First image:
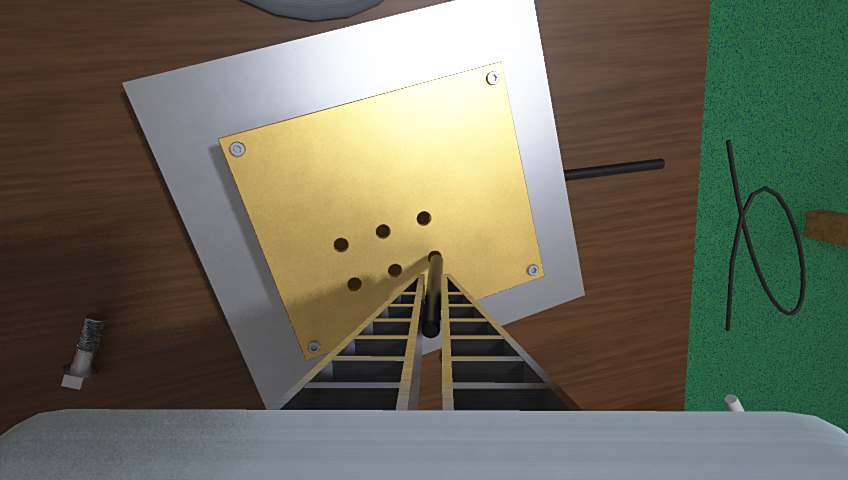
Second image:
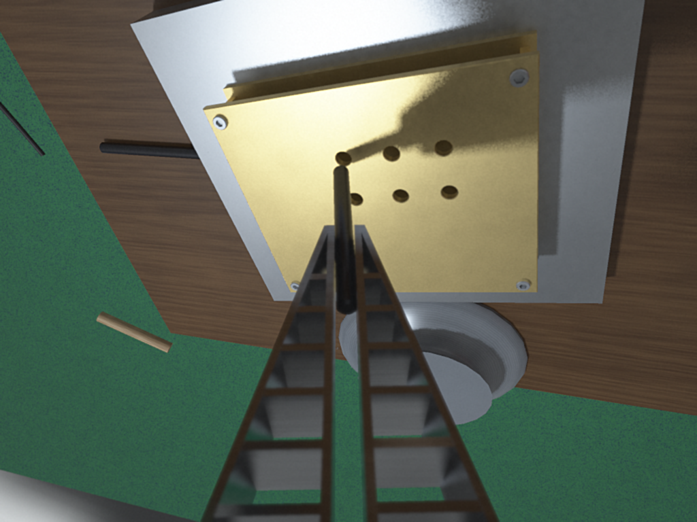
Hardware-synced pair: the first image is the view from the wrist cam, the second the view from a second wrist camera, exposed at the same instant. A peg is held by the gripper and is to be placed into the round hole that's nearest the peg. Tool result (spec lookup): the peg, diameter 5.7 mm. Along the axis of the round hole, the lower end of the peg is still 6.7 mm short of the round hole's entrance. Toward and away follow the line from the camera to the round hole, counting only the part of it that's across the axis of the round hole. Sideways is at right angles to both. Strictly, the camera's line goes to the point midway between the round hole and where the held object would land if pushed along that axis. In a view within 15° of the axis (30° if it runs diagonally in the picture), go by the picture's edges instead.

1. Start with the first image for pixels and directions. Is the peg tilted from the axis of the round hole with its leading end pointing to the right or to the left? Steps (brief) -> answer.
Leading end at (436, 260)
50 mm back along its center line: (432, 309)
If it were straight, that would be at (475, 304)
The difference has a component of 41.7 px to the left
At about 3.03 px/mm, that's 41.7 / 3.03 = 13.8 mm
Its rear end leans asin(13.8 / 50) = 16° that way, so its leading end points to the right
Answer: Right

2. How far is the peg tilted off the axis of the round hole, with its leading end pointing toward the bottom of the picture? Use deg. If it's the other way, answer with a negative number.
-1
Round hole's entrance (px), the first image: (434, 257)
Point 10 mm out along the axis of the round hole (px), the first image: (440, 264)
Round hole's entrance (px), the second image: (343, 159)
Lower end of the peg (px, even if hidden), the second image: (340, 170)
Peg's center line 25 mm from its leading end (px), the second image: (342, 213)
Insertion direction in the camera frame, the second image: [0.24, -0.68, 0.69]
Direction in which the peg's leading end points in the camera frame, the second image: [-0.04, -0.68, 0.73]
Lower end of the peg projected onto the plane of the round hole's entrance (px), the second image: (345, 160)
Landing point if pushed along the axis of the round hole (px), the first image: (432, 256)
